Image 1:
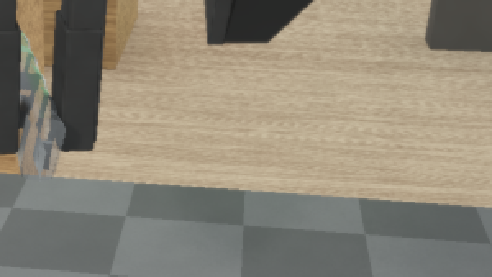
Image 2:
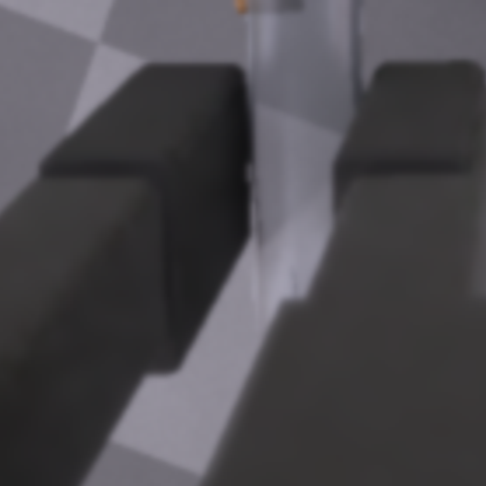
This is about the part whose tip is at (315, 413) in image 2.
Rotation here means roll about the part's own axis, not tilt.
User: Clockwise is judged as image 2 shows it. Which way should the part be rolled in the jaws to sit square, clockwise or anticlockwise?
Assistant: Clockwise

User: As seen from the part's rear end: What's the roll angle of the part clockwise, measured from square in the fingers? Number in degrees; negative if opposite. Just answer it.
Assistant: -10

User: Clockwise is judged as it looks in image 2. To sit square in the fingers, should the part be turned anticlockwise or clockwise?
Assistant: Clockwise
